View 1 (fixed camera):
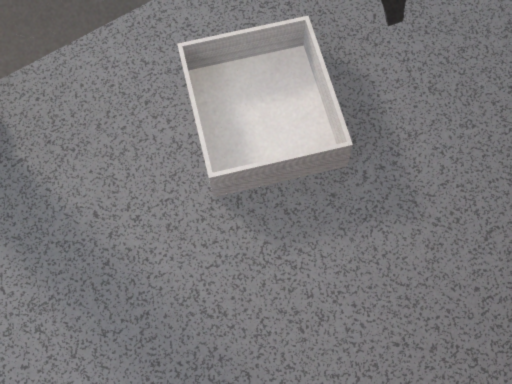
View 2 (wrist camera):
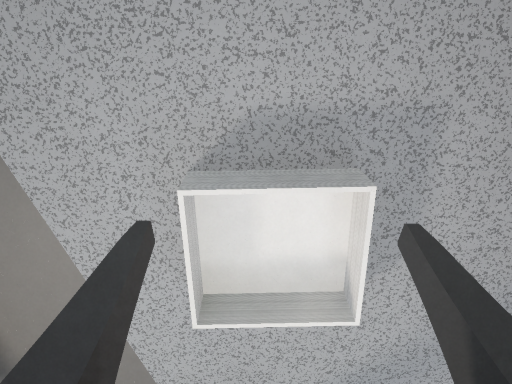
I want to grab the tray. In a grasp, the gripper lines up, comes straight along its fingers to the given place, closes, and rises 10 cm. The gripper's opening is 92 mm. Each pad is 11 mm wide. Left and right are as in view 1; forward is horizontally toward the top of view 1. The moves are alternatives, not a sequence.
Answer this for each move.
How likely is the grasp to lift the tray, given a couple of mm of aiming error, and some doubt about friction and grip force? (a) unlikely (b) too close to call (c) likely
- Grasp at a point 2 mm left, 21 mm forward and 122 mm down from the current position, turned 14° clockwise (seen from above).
a
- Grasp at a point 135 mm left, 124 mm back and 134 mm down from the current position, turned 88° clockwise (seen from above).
a
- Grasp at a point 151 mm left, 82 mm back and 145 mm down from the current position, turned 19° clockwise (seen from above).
a
